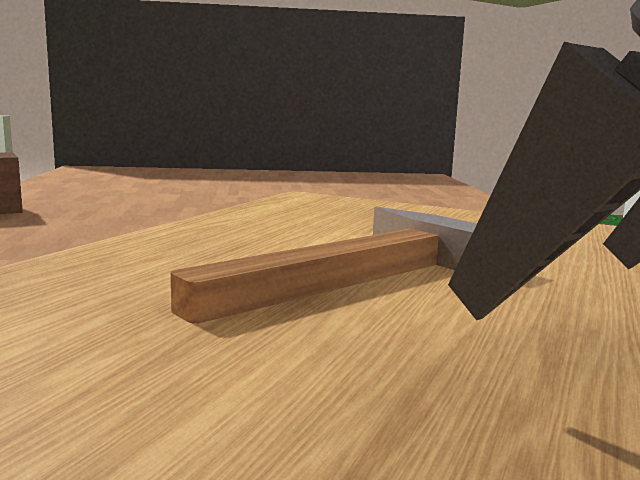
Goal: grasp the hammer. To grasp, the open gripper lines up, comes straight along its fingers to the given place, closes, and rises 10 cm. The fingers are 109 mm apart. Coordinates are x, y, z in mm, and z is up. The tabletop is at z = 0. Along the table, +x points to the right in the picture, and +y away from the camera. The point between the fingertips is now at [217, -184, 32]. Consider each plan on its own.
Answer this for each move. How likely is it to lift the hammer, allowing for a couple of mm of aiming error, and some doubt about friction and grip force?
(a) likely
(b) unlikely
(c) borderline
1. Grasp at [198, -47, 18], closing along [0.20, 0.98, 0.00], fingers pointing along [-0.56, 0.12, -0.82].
b
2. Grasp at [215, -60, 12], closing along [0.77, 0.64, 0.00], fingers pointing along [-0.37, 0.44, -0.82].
a
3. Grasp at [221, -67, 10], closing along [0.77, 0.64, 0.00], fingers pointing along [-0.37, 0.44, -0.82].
a
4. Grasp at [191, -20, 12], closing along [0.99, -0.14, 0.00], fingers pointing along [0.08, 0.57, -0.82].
a
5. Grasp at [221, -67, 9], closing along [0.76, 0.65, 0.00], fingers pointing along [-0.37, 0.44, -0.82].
a
